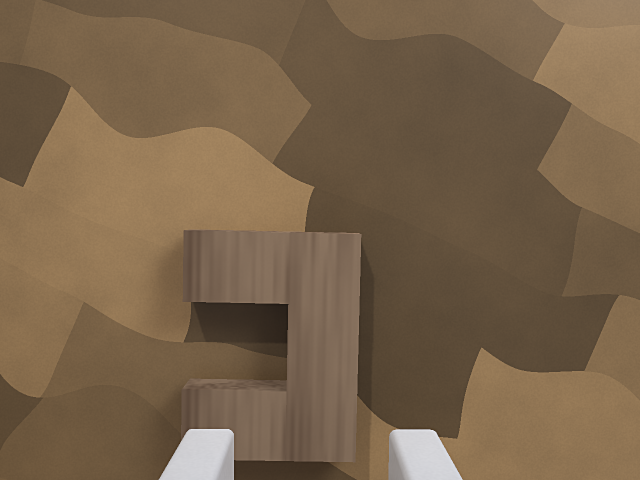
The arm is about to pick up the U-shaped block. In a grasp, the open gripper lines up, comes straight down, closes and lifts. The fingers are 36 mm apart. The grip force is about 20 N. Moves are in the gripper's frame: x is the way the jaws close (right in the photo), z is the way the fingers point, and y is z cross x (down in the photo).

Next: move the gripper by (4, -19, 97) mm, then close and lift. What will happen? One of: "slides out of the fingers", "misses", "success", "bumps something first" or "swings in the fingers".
bumps something first

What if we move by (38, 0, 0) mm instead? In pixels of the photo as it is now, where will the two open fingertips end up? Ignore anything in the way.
(398, 468) and (550, 468)

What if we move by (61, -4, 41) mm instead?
(450, 396) and (567, 396)

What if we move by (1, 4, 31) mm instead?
(253, 434) and (377, 434)

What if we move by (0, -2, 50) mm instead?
(256, 393) and (367, 394)

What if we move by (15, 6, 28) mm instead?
(300, 445) and (426, 445)
